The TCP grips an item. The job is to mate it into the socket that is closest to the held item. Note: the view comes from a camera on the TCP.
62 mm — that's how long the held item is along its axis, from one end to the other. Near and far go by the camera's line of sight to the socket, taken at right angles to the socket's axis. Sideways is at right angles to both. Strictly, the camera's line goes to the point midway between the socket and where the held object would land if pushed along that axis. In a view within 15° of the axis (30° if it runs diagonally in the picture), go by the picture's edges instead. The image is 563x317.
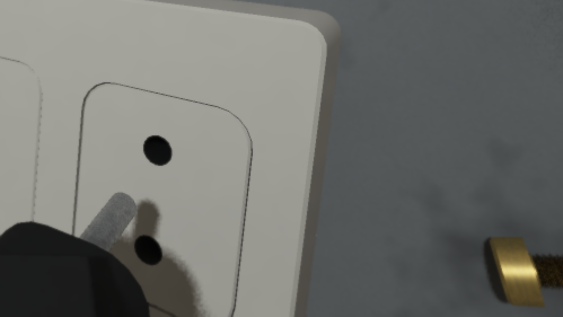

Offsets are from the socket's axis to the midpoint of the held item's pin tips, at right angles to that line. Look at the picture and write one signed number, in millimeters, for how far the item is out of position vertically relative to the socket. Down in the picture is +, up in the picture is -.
+2.7 mm
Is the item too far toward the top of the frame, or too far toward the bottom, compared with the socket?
Too far toward the bottom
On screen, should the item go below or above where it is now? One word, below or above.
above
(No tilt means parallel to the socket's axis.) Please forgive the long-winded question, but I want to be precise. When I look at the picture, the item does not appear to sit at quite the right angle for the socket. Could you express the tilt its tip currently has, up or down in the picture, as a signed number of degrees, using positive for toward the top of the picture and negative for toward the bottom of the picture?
+7.4°
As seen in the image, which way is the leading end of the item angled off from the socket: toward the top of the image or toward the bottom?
top
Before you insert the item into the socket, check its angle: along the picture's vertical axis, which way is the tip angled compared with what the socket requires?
Up
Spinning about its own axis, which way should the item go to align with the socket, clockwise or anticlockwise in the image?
It should go anticlockwise.
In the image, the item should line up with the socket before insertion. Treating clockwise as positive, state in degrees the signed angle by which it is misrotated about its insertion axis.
+1.7°
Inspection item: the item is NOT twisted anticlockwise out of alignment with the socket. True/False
True
